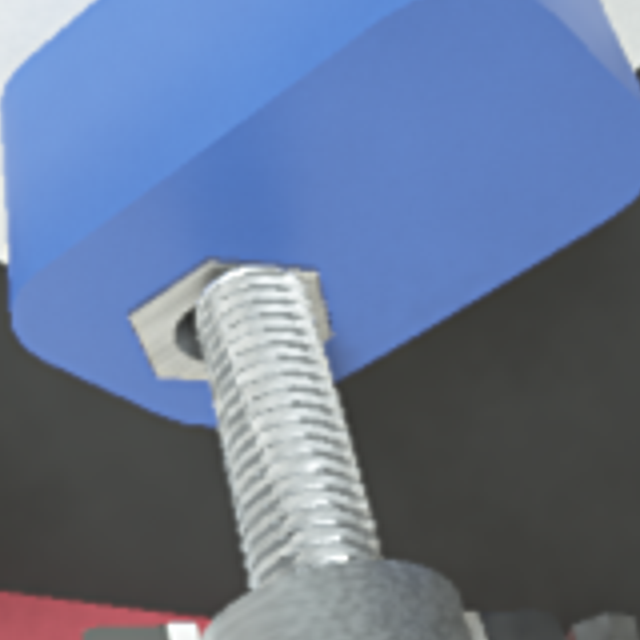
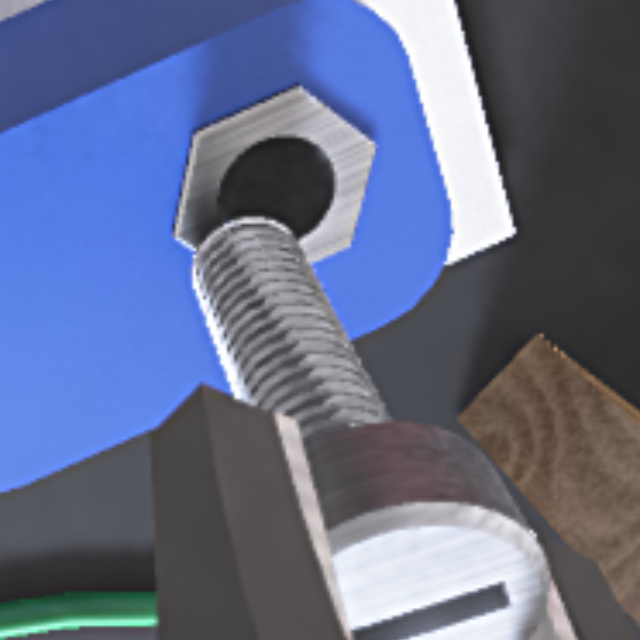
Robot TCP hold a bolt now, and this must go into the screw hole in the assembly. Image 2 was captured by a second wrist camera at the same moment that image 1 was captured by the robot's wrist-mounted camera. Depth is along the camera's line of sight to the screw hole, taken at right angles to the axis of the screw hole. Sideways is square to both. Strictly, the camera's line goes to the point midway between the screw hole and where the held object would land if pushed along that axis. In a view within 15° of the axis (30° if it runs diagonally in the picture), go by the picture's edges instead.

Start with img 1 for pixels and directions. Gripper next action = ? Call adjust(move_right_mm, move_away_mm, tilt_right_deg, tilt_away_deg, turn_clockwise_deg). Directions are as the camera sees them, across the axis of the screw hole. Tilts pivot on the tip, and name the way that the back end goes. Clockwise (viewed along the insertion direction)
adjust(-2.2, 7.2, -3, 8, 0)
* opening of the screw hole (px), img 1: (233, 329)
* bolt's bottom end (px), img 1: (251, 305)
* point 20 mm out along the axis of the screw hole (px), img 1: (259, 494)
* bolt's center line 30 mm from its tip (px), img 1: (310, 547)
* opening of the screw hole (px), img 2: (276, 193)
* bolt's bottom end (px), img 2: (245, 261)
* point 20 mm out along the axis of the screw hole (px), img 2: (355, 279)
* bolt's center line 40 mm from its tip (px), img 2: (366, 534)
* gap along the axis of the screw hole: 2.4 mm
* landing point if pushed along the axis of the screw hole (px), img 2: (237, 251)
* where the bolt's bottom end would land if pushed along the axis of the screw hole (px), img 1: (247, 285)

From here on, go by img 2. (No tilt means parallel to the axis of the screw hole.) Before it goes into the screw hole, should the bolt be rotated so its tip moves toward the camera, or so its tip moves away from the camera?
It should be rotated so its tip moves away from the camera.

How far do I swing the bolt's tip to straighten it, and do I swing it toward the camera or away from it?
2°, away from the camera

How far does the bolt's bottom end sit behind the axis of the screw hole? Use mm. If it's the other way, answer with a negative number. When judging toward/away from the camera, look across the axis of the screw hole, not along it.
2.6

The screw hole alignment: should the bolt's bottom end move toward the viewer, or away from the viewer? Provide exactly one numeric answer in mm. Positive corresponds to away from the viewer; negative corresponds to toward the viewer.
-2.6
